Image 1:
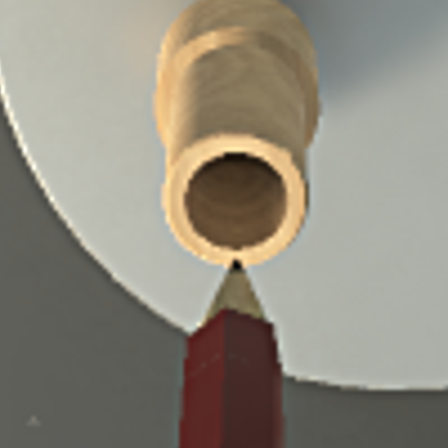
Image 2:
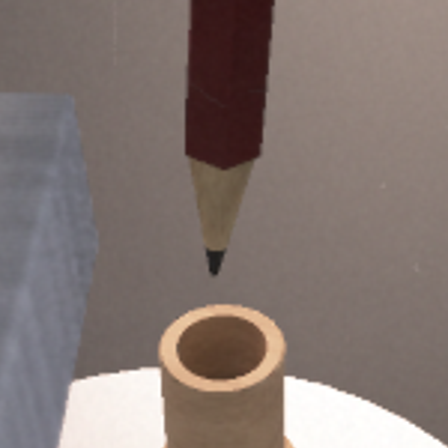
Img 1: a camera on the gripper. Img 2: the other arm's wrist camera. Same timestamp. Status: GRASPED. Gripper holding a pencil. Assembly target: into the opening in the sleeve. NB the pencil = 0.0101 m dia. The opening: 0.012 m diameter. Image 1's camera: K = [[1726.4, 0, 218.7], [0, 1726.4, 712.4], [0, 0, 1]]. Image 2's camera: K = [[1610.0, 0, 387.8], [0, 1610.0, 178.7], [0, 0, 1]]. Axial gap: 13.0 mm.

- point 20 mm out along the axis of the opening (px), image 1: (235, 289)

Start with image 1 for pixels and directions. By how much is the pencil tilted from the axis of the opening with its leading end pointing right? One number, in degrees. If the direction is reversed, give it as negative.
0
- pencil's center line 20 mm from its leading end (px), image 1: (234, 342)
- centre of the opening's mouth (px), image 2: (221, 347)
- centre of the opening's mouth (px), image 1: (236, 202)
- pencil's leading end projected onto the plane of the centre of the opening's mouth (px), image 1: (237, 207)
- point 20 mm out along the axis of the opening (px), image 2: (217, 234)
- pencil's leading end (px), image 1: (236, 262)
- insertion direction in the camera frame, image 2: [-0.04, 0.76, 0.64]

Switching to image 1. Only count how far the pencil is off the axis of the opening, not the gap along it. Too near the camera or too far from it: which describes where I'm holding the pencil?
Too far from it.

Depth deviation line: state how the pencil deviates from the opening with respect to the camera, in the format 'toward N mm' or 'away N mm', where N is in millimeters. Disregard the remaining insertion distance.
away 0.7 mm
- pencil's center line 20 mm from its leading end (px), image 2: (221, 157)

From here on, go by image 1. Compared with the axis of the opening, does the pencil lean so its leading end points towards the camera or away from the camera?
away

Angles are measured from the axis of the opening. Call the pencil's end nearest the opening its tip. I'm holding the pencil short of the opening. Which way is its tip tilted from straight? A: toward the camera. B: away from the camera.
B
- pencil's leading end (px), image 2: (214, 273)
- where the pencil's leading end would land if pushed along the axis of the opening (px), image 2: (217, 345)
